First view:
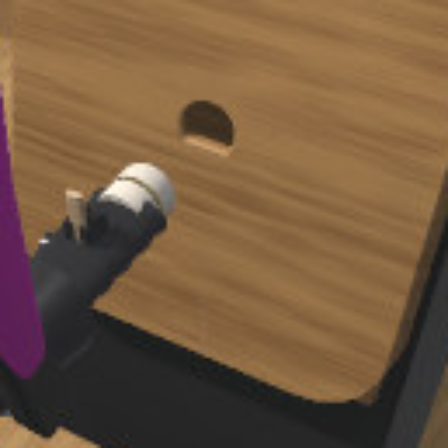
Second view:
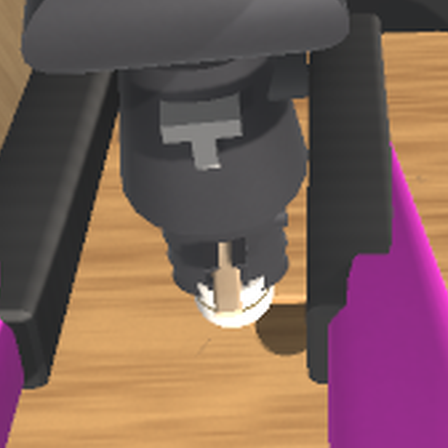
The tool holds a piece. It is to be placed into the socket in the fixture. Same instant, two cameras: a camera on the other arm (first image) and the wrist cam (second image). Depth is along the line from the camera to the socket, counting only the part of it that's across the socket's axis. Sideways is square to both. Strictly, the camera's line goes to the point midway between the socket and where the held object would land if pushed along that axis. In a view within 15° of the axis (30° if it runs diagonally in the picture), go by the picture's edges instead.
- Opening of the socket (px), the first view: [206, 130]
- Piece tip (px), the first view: [150, 188]
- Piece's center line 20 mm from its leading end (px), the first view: [83, 258]
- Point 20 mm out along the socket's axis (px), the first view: [152, 181]
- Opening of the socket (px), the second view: [287, 317]
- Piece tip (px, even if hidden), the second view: [234, 292]
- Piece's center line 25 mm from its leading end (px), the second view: [219, 192]
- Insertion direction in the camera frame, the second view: [0.04, 0.54, 0.84]
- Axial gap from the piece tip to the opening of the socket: 30 mm
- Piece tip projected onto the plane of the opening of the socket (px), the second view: [257, 354]
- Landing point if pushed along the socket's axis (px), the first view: [232, 111]
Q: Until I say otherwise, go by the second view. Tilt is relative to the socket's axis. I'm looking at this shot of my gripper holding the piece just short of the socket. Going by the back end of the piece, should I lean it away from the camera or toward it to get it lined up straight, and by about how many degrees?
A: Toward the camera, 7.1°
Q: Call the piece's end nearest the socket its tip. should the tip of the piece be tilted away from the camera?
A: yes
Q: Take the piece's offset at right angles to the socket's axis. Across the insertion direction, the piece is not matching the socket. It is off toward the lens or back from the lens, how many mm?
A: Toward the lens, 4 mm.
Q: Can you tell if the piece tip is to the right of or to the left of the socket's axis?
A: Left
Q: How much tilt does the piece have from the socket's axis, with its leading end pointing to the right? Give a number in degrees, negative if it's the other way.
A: -5.1
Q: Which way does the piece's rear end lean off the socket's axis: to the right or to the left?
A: Right
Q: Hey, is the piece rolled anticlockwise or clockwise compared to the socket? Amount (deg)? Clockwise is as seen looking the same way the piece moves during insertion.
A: 6.0° anticlockwise
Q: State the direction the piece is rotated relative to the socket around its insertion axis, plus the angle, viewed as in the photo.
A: counterclockwise, 6.0°
